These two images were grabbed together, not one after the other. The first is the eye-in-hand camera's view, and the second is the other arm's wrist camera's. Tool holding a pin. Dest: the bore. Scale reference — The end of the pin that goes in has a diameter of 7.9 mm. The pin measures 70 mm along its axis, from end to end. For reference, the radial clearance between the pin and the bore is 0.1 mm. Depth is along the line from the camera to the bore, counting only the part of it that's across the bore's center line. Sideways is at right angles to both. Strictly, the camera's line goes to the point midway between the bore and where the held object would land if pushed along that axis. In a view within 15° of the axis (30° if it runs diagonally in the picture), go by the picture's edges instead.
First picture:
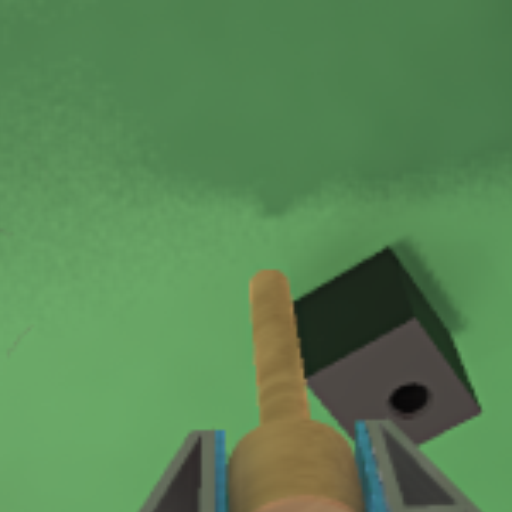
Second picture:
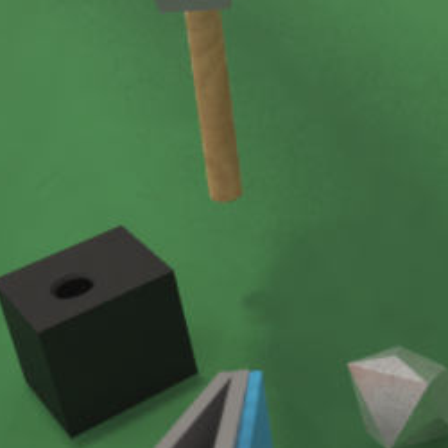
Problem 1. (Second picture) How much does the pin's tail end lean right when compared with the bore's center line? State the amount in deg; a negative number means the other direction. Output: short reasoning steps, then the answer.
Tip at x=226, y=195
30 mm back along its center line: x=212, y=83
If it were straight, that would be at x=203, y=84
The difference has a component of 8.3 px right
At about 4.38 px/mm, that's 8.3 / 4.38 = 1.9 mm
Its tail end leans asin(1.9 / 30) = 4° that way, so its tip points left
So: +4
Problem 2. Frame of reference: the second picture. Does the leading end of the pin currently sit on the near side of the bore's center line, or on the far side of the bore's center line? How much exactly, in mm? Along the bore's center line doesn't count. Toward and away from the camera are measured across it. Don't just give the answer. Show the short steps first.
The second picture: tip at x=226, y=195, bore at x=73, y=285
The first picture: tip at x=268, y=285, bore at x=410, y=401
Let g be the gap along the axis, d the offset away from the second picture's camera, and s the offset to the right in the second picture
s ≈ 37.9 mm
In the second picture it looks 10.2 mm out along the axis: 0.85 g + 0.52 d - 0.04 s = 10.2
In the first picture it looks -19.6 mm across the axis (right is positive): -1.0 d + 0.06 s = -19.6
Solving: g = 0.4 mm, d = 21.9 mm
So: far side, 21.9 mm
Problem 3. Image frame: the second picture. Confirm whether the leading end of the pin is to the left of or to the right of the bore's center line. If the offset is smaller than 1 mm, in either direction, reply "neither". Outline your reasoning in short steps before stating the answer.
Tip at x=226, y=195, bore at x=73, y=285
Gap along the axis ≈ 0.4 mm
Pushed straight in, it lands at x=226, y=196
Its miss has a component of 170.0 px right
Scale that way ≈ 4.49 px/mm
Offset = 170.0 / 4.49 = 37.9 mm
So: right
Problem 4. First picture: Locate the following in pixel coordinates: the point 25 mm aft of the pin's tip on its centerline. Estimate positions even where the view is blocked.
x=277, y=356
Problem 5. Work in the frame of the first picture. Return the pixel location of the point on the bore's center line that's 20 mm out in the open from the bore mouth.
x=431, y=467
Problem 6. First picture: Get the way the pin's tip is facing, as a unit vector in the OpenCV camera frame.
[-0.06, -0.45, 0.89]
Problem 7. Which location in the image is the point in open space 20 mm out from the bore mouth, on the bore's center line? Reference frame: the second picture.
x=50, y=207
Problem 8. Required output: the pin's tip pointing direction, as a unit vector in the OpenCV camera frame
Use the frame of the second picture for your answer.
[0.02, 0.90, 0.44]
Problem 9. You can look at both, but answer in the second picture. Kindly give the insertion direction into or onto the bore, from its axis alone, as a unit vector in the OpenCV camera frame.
[0.08, 0.89, 0.46]
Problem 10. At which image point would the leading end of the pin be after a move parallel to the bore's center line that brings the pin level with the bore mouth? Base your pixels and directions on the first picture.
x=268, y=284
